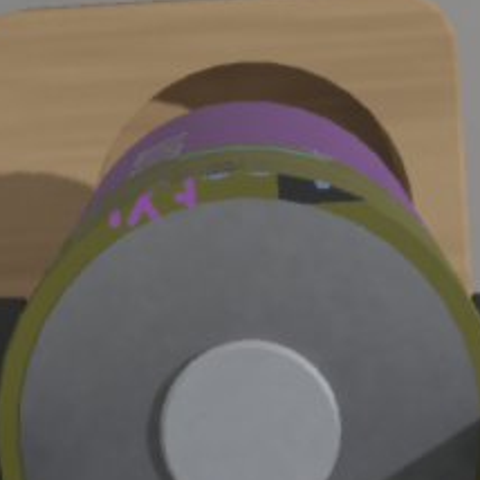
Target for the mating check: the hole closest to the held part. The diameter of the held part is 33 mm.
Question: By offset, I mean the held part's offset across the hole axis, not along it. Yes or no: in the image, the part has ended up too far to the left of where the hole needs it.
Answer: Yes
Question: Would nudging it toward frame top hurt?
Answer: No
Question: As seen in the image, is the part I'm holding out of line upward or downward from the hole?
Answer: downward
